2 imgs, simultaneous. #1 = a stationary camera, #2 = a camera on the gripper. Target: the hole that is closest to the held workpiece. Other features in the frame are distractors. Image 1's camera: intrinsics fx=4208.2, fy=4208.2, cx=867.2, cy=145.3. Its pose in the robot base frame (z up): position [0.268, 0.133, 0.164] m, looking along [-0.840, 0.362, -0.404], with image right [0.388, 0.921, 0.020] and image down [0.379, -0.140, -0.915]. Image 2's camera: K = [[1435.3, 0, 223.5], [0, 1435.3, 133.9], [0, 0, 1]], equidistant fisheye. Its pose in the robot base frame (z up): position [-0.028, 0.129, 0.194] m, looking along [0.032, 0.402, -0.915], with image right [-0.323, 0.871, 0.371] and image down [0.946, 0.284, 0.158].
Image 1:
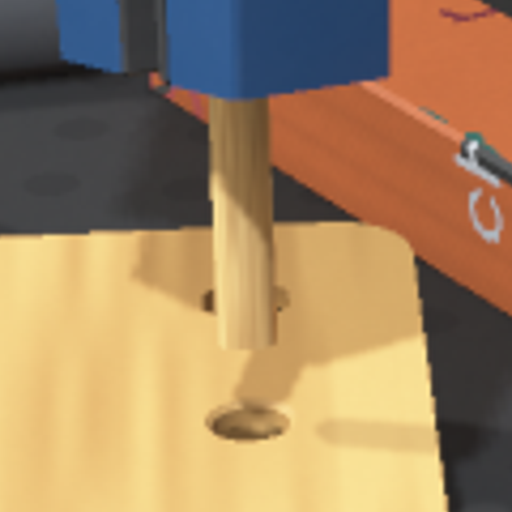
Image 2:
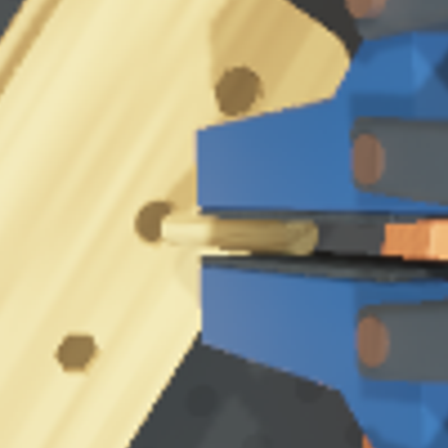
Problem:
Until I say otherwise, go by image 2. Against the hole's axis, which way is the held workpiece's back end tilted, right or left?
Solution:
Right
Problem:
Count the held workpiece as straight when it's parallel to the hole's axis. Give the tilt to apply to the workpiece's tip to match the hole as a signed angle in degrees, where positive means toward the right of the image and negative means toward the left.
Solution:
+7.9°
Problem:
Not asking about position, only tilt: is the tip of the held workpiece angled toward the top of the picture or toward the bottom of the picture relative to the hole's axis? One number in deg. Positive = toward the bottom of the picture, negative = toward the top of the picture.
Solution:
10.5
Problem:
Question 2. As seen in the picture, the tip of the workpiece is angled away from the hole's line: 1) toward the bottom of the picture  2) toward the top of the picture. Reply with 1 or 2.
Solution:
1
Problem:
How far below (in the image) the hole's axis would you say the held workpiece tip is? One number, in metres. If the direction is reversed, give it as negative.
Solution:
-0.0005
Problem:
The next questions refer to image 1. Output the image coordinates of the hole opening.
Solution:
(251, 419)
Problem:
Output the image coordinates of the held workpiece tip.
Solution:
(247, 343)
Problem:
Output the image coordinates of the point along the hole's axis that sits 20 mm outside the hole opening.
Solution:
(240, 177)
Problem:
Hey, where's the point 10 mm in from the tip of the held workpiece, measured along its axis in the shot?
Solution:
(242, 212)
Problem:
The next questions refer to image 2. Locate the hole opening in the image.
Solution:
(158, 223)
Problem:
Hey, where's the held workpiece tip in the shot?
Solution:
(176, 229)
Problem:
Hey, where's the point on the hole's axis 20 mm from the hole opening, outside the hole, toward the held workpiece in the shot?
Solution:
(212, 258)
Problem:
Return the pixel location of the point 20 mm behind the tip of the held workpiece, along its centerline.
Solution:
(253, 233)
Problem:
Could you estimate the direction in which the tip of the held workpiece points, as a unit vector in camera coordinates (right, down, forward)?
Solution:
[-0.49, 0.04, 0.87]
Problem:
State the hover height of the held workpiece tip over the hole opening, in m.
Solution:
0.0061
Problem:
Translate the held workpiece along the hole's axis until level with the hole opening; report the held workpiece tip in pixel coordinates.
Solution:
(160, 219)
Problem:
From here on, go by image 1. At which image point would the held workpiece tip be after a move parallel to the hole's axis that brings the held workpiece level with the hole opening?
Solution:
(250, 416)
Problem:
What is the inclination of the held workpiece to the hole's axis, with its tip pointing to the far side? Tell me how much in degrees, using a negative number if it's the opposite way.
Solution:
-13.2
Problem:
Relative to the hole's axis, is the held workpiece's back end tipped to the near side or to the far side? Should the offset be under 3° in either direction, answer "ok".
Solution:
Far side
